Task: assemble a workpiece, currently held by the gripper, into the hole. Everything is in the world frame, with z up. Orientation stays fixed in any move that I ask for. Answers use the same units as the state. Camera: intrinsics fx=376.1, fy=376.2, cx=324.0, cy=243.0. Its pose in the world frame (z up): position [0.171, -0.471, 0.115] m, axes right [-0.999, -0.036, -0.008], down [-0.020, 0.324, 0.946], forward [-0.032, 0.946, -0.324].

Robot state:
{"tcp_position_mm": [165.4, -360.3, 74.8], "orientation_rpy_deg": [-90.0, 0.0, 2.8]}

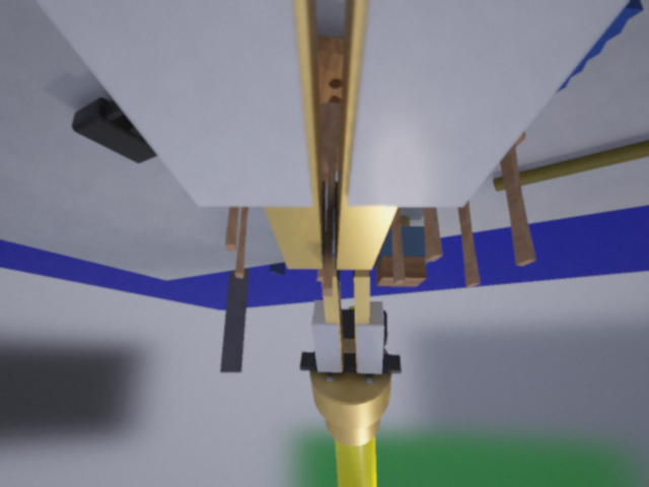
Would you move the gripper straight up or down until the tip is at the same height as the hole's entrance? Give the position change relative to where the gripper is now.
[0.0, 0.0, -5.8]
